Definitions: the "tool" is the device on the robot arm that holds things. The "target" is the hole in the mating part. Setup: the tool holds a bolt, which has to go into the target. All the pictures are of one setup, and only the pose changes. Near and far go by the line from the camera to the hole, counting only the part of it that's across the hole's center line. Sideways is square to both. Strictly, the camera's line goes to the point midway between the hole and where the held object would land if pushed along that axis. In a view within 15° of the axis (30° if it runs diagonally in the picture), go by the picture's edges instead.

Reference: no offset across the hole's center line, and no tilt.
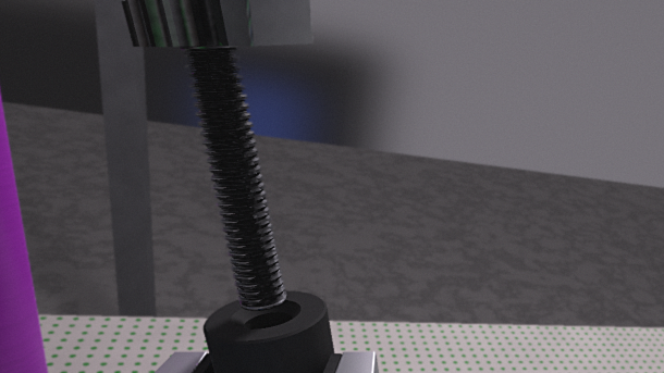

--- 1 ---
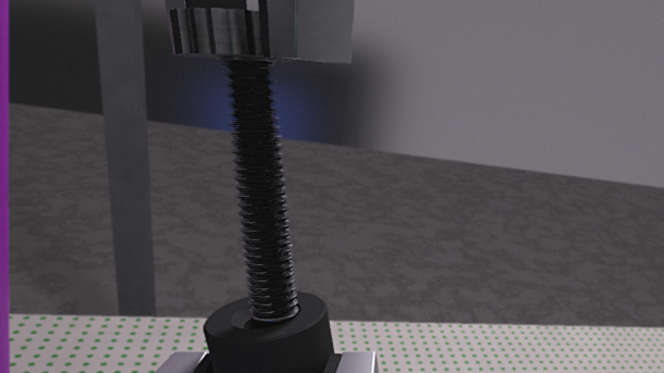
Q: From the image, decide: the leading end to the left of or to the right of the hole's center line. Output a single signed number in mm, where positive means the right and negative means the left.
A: +1.3
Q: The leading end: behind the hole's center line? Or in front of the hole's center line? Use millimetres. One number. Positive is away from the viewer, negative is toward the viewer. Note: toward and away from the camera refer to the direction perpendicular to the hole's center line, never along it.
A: -2.6

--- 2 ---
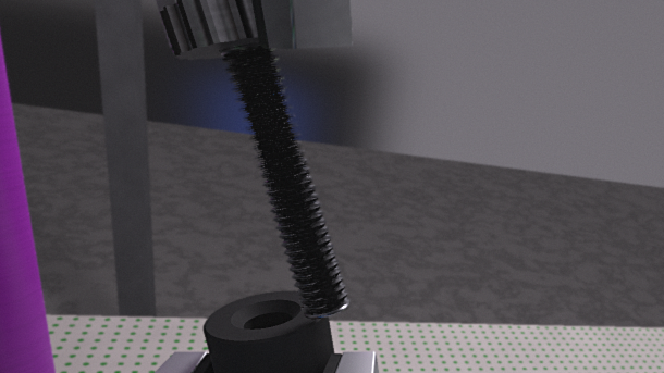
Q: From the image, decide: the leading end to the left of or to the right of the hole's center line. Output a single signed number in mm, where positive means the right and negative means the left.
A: +9.9
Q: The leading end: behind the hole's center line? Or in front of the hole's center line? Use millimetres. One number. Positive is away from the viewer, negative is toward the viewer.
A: -8.6

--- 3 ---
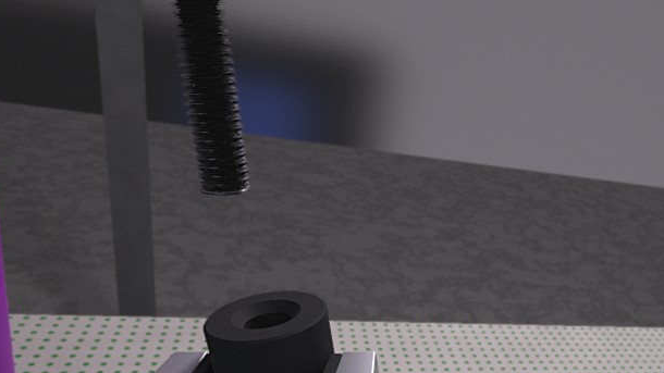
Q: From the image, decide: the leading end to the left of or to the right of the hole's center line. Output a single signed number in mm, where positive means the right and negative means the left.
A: -2.0
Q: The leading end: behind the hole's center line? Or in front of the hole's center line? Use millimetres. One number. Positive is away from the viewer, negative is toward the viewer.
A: +4.7

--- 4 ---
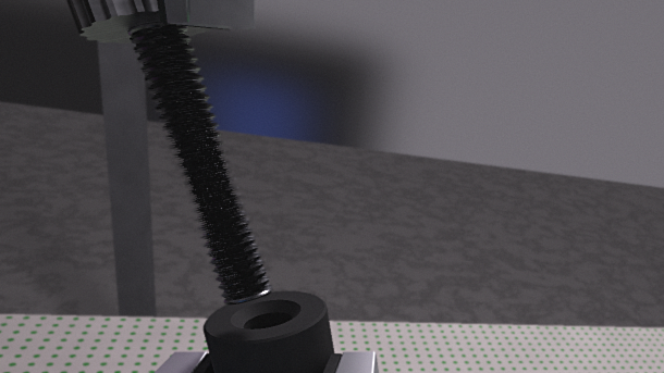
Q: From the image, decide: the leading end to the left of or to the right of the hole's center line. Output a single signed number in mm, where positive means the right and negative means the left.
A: -2.1
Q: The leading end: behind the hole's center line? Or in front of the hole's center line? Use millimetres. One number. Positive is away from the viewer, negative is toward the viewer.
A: -5.1

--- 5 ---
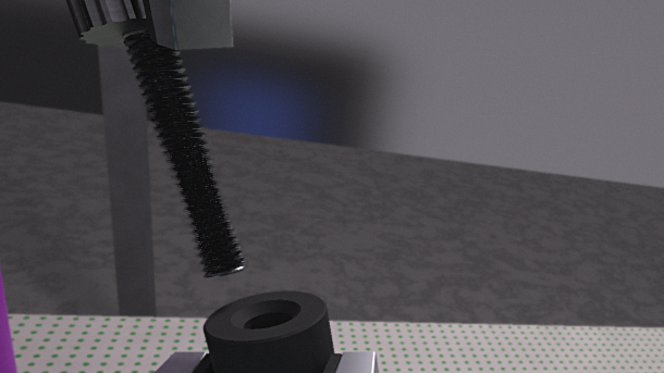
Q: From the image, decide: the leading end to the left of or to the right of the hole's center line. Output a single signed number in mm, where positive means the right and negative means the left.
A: -4.9
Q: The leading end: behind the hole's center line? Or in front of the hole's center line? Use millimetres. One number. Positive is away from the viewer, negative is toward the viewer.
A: +10.2

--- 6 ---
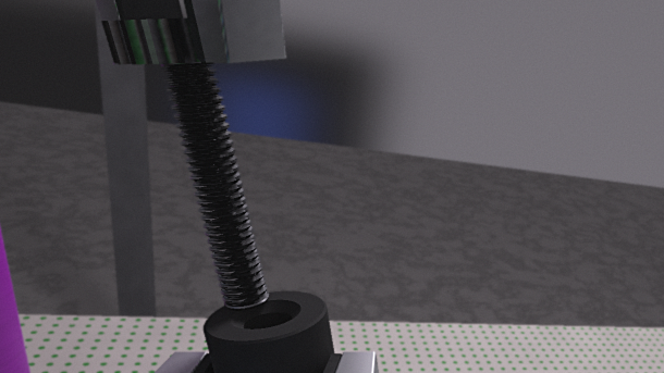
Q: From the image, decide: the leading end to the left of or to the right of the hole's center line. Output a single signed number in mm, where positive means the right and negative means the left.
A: -2.7
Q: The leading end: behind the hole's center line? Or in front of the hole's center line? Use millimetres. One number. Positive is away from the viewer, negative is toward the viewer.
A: +6.7

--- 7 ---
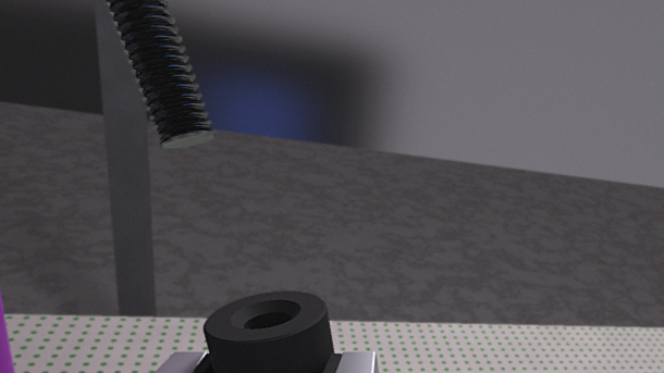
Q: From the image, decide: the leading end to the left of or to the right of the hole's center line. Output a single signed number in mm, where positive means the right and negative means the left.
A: -5.5
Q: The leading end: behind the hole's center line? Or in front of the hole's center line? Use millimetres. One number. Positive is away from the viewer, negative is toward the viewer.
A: -0.7
